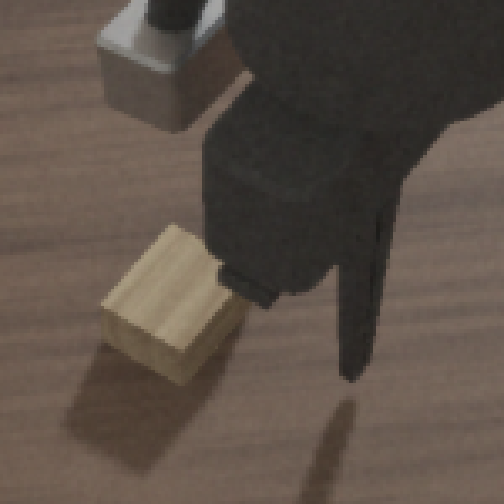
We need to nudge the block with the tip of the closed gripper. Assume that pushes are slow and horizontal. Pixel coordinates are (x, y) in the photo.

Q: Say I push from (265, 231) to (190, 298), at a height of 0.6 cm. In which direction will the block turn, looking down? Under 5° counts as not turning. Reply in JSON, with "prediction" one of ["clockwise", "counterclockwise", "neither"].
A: {"prediction": "neither"}
